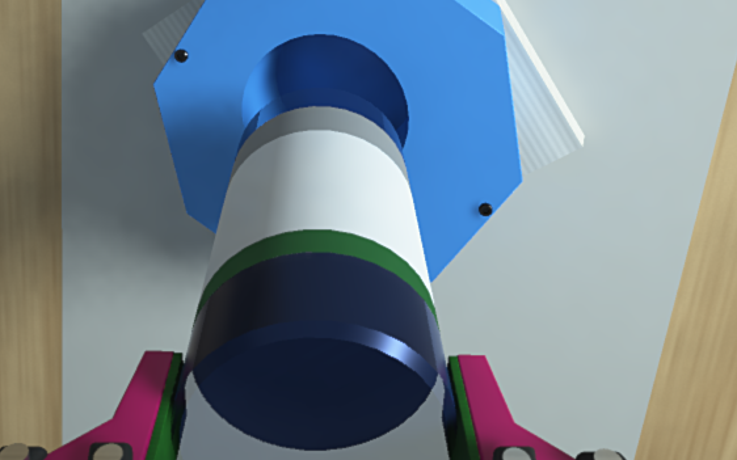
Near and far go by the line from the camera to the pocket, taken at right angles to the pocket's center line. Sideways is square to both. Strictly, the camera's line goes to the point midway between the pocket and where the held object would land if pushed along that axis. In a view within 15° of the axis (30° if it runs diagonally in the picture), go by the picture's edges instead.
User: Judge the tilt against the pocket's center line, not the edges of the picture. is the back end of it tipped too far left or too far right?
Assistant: right
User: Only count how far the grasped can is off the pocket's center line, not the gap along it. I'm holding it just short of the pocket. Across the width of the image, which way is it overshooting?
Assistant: To the right.
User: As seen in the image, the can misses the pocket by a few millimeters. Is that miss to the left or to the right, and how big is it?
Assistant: To the right, 6.0 mm
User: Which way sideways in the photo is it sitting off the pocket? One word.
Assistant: right
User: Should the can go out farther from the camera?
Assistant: No
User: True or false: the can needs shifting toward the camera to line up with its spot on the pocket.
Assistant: True
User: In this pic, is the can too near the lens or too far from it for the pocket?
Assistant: Too far
